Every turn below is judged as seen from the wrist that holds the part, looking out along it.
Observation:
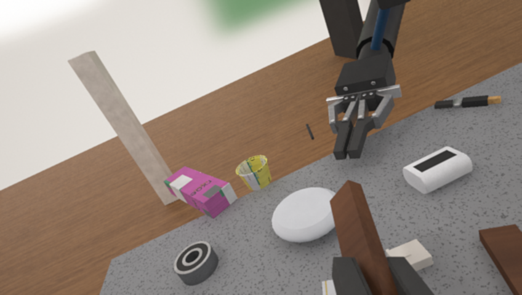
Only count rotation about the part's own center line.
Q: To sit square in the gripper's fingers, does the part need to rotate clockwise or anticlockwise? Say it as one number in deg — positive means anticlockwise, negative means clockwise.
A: 24
